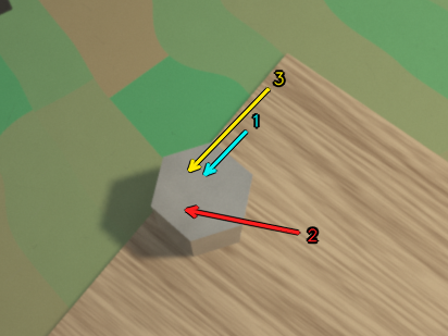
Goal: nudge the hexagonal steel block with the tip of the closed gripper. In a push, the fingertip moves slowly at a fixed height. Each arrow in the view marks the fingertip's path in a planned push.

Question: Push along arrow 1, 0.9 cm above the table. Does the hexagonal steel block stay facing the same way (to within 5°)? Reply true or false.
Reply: false
